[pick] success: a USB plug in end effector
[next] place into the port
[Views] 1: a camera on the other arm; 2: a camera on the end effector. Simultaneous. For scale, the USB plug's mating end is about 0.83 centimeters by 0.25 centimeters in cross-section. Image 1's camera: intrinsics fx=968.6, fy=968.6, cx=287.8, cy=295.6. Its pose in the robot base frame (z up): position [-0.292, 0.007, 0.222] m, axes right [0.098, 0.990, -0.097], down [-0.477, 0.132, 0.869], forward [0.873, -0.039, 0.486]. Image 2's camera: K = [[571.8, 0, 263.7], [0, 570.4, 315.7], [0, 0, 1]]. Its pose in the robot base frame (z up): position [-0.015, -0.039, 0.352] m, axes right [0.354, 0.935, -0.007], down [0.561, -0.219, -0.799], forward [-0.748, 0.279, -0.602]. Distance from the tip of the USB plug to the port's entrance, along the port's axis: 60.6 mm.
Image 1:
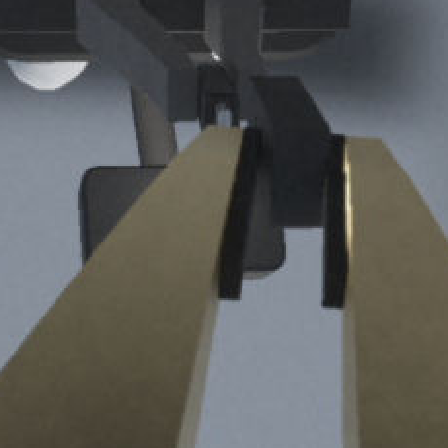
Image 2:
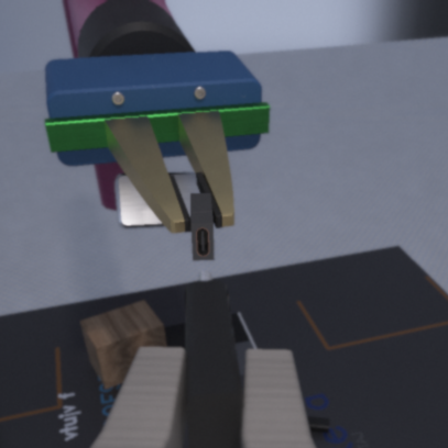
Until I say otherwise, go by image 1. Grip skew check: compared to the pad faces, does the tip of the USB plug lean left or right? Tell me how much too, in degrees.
Left, 7°

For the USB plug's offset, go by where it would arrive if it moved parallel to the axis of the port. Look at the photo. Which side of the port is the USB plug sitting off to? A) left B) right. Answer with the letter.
A

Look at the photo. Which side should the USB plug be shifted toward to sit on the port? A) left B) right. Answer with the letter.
B

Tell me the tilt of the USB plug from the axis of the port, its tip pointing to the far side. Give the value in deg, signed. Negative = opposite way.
-3

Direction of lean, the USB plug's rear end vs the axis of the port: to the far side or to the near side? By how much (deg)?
Far side, 3°

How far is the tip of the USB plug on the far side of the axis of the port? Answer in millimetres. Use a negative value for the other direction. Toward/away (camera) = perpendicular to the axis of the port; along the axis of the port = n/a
18.6

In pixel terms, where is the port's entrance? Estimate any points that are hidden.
[271, 120]

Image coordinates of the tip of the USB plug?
[224, 129]

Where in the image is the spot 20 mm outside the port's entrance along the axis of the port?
[253, 83]

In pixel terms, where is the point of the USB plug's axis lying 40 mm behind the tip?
[209, 88]

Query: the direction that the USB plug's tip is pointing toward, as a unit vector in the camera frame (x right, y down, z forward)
[0.15, 0.40, -0.90]

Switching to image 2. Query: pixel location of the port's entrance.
[202, 242]

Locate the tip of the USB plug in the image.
[205, 288]

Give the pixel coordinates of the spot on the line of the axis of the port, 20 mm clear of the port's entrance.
[204, 275]

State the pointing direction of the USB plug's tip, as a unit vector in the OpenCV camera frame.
[-0.12, -0.51, 0.85]

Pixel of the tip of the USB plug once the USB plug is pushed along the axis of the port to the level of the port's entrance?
[199, 178]

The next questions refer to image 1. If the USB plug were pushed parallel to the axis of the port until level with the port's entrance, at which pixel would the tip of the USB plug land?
[264, 253]
